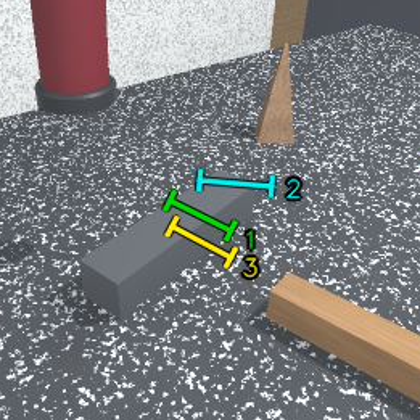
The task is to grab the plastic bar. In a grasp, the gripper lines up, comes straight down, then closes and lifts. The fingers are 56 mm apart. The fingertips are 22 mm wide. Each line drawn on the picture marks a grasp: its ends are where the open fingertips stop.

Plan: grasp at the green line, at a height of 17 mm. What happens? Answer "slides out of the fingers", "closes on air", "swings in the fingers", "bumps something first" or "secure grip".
secure grip
